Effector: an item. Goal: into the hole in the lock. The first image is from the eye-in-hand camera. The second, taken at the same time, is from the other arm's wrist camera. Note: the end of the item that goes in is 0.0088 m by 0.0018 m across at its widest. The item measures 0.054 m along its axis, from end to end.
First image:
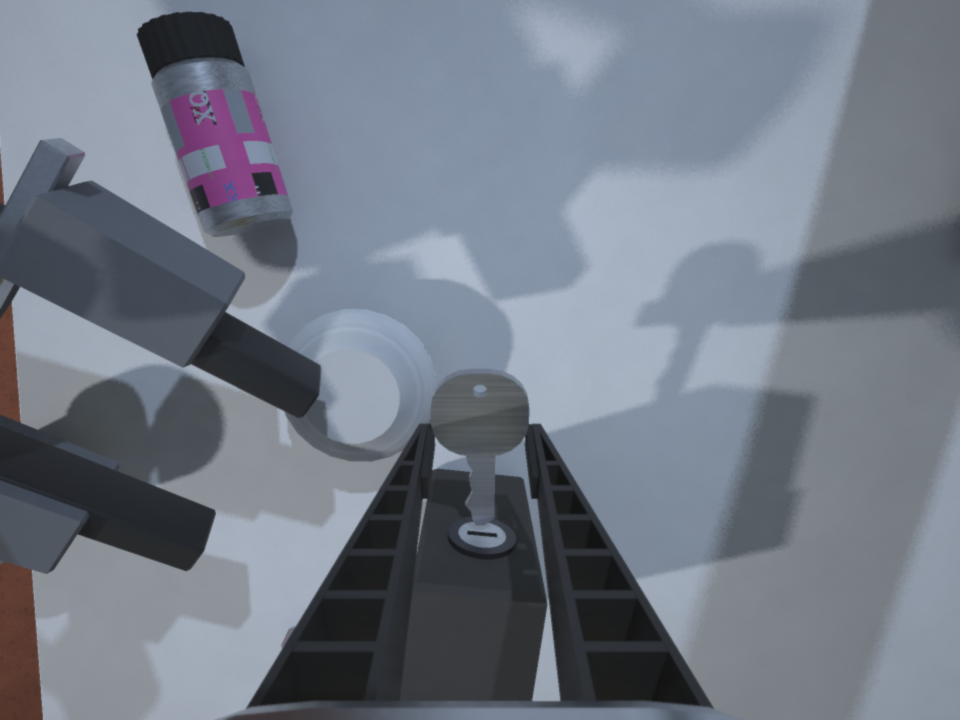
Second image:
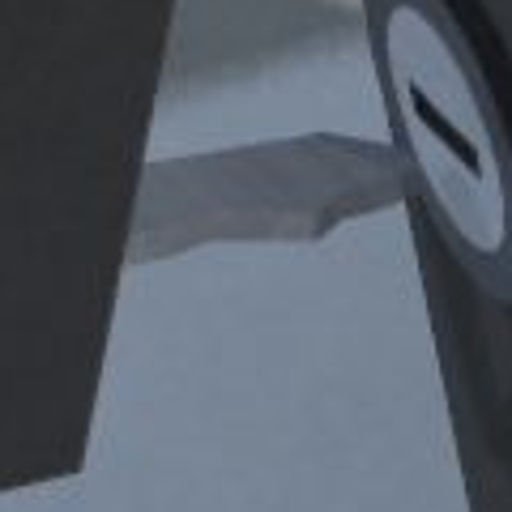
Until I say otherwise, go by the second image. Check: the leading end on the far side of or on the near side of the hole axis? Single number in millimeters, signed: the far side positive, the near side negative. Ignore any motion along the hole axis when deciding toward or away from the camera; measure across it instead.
0
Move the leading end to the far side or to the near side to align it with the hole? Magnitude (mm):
0 mm
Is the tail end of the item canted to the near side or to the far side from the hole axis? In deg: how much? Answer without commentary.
13 deg to the near side
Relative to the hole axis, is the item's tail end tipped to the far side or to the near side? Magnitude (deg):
13 deg to the near side
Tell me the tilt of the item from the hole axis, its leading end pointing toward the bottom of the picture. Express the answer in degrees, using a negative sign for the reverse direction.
8
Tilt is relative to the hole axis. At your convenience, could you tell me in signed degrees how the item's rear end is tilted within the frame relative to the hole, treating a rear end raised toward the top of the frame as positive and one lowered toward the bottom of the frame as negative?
+8°
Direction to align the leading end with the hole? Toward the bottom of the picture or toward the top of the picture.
up
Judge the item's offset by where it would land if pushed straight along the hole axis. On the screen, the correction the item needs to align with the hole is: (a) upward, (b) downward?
(a) upward
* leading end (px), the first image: (480, 523)
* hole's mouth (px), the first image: (482, 534)
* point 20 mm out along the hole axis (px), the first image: (489, 474)
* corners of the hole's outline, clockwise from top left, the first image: (467, 530), (497, 533), (497, 537), (467, 534)
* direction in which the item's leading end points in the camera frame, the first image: [0.00, 0.89, 0.46]
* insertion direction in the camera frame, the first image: [-0.11, 0.97, 0.22]
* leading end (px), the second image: (408, 168)
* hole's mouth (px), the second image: (445, 130)
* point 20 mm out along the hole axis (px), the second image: (115, 250)
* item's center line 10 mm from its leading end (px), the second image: (248, 198)
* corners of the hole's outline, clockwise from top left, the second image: (408, 78), (477, 148), (484, 184), (415, 113)
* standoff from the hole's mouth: 3 mm
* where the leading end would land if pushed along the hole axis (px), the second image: (455, 151)
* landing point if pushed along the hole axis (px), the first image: (478, 532)
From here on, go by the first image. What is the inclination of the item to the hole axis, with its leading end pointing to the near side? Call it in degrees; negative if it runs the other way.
-15
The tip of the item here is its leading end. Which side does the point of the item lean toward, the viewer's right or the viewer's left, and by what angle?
The viewer's right, 5°
